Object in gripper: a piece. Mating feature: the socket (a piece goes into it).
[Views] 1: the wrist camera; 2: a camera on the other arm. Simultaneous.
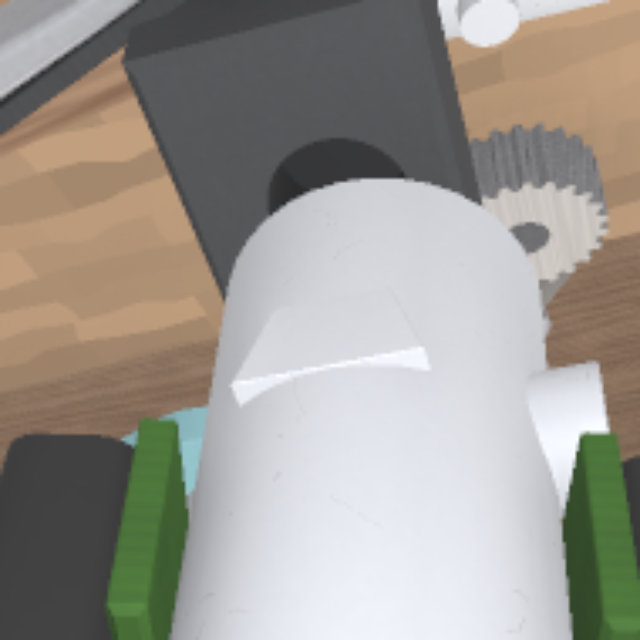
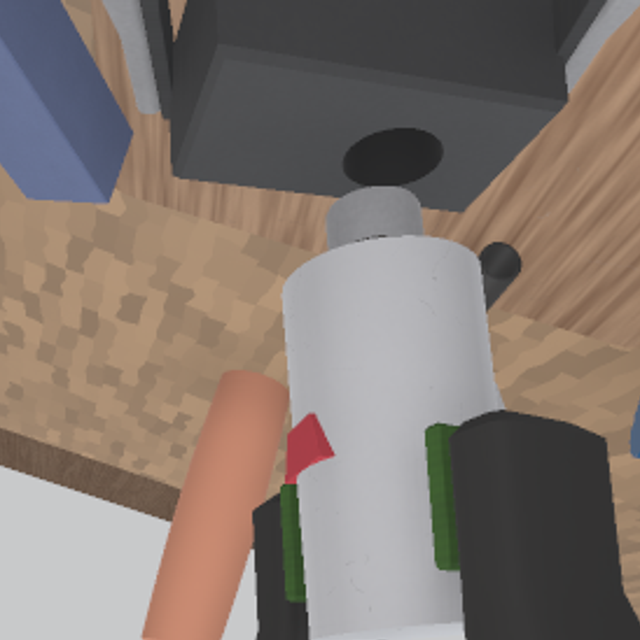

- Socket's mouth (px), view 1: (339, 204)
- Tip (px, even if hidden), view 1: (386, 243)
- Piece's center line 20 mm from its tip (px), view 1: (380, 404)
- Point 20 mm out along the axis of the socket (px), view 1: (331, 359)
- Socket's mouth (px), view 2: (392, 159)
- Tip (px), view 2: (372, 211)
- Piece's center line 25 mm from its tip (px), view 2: (391, 402)
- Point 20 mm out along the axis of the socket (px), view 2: (404, 313)
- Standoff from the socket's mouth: 5 mm
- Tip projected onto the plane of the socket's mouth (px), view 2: (369, 175)
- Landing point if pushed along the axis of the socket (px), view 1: (386, 209)

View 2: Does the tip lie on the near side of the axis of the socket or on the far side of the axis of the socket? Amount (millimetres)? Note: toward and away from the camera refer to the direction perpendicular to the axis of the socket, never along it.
3 mm to the far side

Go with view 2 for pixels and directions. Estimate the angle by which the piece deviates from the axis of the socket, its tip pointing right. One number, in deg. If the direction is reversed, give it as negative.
-1

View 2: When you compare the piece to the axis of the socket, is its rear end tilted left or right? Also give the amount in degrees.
1° right

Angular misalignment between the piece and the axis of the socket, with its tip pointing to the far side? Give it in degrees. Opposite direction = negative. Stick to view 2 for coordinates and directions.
0

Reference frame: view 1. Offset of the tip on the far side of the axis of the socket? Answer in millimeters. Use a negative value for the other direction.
0
